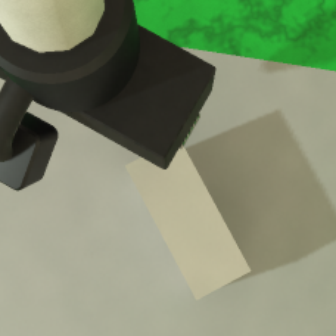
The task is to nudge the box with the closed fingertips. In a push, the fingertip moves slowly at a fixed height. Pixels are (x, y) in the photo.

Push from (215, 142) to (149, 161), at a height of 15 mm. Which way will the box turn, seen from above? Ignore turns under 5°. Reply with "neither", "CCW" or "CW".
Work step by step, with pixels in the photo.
In the photo, it goes mostly left.
The center of mass is at (187, 220).
The push's line passes above the center of mass.
Pushing left, above the center of mass, turns it counterclockwise.
Answer: CCW
